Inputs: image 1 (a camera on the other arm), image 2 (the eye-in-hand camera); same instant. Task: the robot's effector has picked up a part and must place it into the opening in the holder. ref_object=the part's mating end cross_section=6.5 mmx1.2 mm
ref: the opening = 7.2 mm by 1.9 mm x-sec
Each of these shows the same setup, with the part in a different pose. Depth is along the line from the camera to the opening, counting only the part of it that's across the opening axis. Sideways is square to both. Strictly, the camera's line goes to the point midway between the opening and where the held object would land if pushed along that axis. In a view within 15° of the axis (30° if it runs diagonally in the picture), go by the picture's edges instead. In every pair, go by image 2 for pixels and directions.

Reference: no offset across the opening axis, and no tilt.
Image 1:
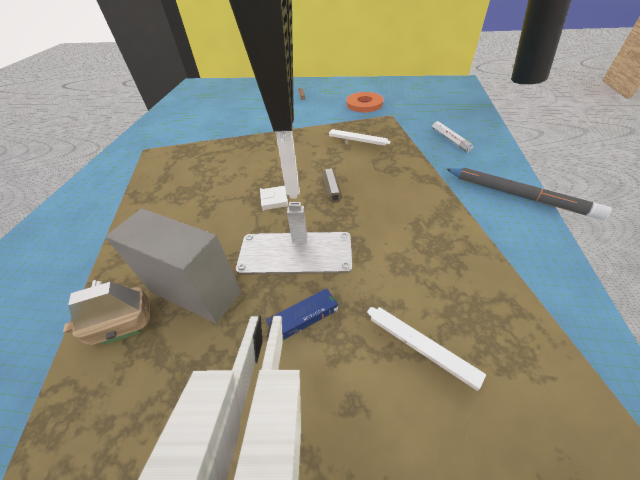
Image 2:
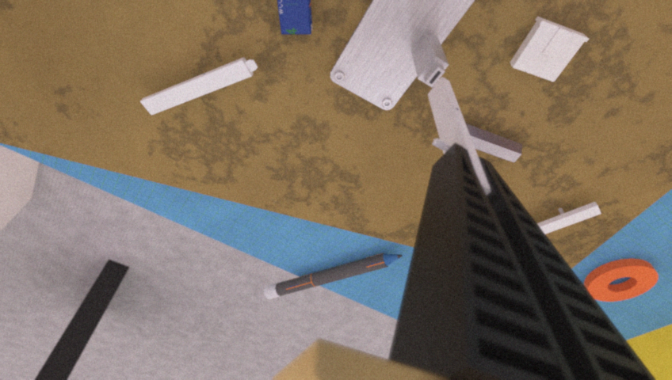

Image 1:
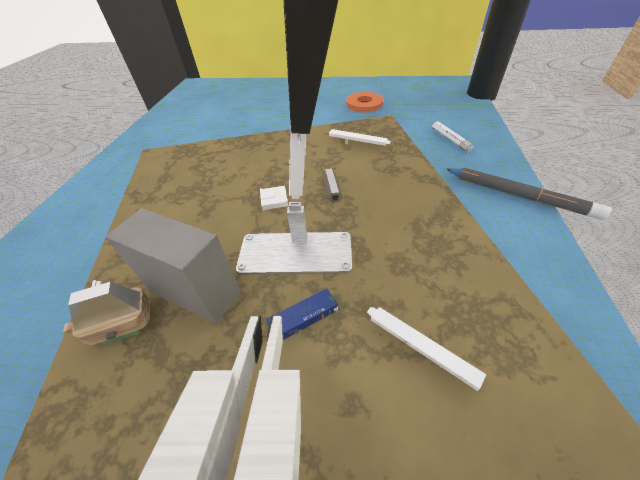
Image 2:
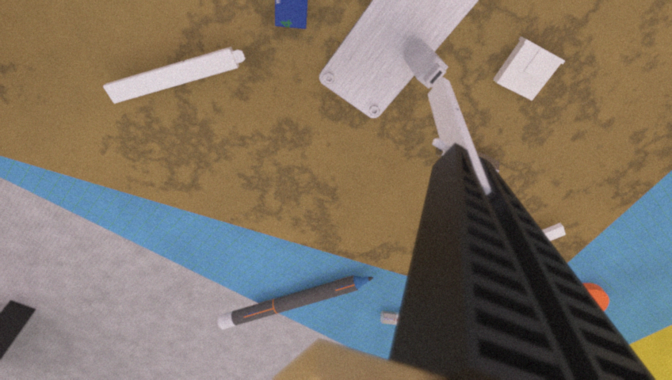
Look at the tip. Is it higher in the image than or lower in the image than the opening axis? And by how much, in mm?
Lower, 1.0 mm
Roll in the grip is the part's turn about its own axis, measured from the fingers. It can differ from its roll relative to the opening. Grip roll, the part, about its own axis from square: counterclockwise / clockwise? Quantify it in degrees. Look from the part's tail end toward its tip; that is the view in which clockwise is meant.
0 degrees
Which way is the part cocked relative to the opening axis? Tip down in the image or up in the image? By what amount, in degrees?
Up, 6 degrees
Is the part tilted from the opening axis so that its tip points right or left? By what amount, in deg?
Right, 6 degrees
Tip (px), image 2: [436, 83]
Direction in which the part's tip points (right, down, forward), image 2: [0.04, -0.67, 0.74]

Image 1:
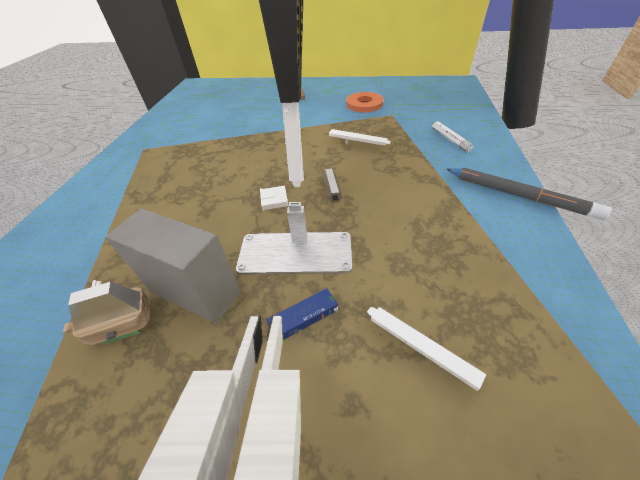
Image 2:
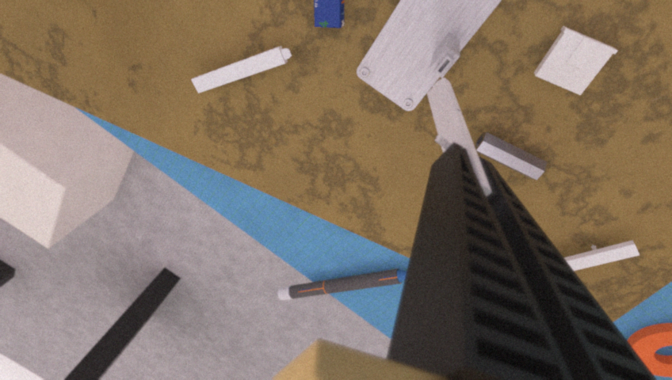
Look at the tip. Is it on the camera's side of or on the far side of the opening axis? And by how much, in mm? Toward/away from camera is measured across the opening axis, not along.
Far side, 3.4 mm
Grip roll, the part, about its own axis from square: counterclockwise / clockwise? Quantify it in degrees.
Clockwise, 8 degrees
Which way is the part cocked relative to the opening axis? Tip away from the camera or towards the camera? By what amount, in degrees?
Towards, 8 degrees
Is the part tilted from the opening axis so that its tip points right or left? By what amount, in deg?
Left, 12 degrees
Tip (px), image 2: [436, 83]
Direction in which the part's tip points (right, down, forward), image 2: [0.04, -0.67, 0.74]

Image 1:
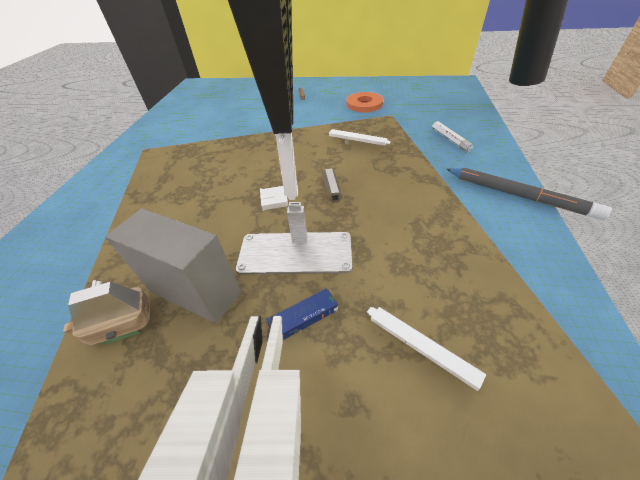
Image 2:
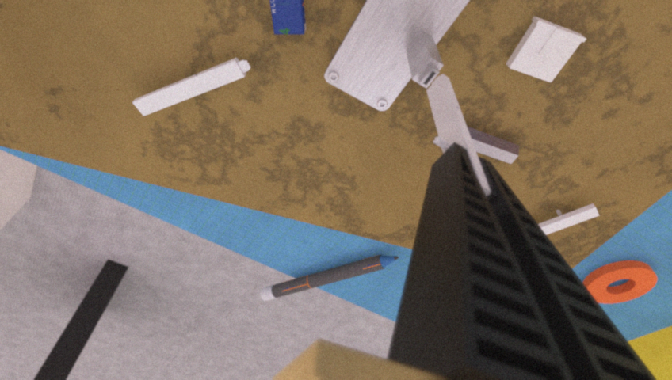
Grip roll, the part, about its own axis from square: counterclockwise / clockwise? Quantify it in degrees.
Clockwise, 4 degrees
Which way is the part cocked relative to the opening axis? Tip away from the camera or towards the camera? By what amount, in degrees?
Towards, 2 degrees
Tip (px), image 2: [436, 79]
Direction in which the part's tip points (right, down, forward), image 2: [0.04, -0.69, 0.72]

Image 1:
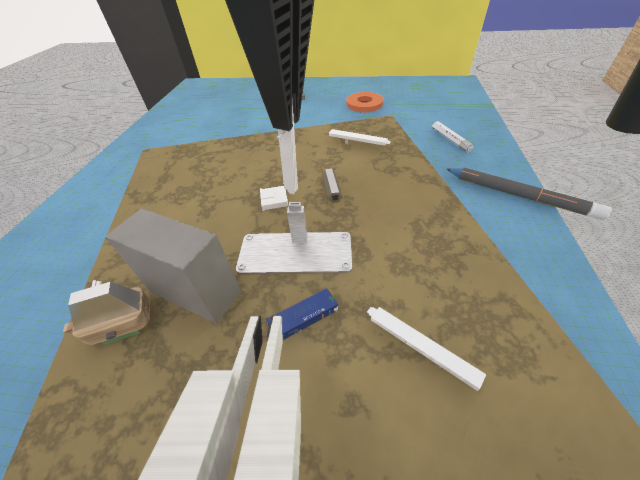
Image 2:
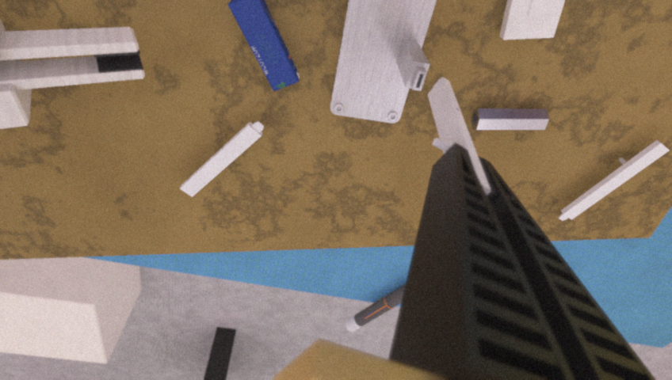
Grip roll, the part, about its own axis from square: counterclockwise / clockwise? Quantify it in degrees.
0 degrees
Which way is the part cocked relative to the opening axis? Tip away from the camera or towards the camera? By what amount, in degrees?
Towards, 1 degree
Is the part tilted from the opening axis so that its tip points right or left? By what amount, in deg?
Right, 4 degrees
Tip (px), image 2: [436, 83]
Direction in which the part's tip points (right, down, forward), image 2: [0.04, -0.67, 0.74]
